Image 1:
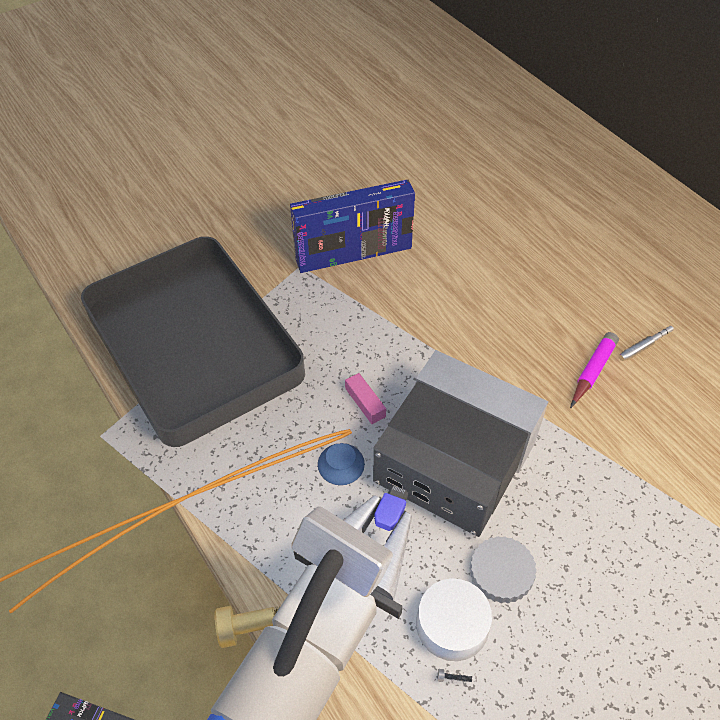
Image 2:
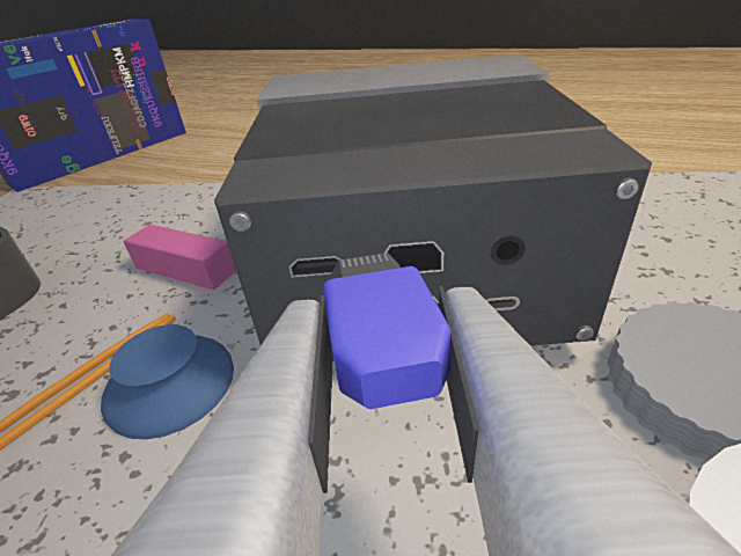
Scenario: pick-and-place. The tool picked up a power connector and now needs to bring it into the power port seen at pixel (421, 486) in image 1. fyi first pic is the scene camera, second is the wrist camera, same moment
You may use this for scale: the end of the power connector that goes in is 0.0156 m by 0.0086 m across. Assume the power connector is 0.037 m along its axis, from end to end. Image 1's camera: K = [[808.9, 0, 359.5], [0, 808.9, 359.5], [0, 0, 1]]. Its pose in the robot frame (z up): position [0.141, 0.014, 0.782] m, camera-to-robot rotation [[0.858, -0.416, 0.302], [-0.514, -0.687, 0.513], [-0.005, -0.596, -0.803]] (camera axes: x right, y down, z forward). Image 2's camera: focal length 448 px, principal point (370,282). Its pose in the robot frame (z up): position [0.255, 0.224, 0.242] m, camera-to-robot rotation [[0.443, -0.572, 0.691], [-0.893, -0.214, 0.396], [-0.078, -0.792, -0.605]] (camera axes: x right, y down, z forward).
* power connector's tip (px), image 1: (399,490)
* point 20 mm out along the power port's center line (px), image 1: (410,504)
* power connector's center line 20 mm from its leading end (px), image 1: (390,509)
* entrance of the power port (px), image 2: (412,258)
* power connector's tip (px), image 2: (365,272)
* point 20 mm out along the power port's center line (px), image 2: (421,307)
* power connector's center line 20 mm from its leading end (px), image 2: (381,323)
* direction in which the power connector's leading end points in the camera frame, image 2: [-0.17, -0.49, 0.86]
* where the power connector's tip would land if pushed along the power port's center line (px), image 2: (363,233)
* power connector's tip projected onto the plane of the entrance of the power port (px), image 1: (409,474)
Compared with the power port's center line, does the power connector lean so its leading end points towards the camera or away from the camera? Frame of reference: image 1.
away
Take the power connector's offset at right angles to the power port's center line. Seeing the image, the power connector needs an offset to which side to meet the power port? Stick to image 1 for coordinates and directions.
The right
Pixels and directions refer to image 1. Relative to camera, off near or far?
Near
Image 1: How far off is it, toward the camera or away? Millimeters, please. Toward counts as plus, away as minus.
+6.4 mm
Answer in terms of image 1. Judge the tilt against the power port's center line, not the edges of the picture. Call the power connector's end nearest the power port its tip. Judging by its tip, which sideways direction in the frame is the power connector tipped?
Left
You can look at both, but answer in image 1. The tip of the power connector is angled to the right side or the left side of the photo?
It is angled to the left side.
